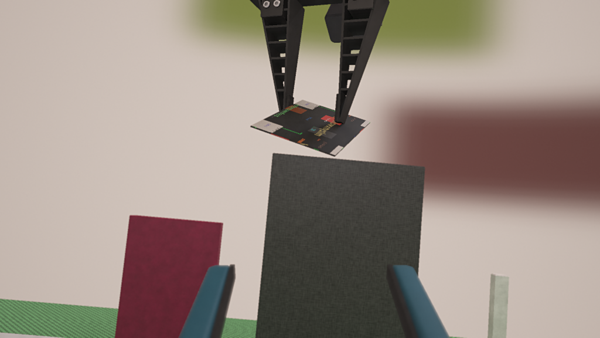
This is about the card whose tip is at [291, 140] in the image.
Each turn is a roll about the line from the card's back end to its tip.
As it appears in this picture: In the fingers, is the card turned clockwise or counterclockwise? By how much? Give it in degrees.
clockwise, 18 degrees
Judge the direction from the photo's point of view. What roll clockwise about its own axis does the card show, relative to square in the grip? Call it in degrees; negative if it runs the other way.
18
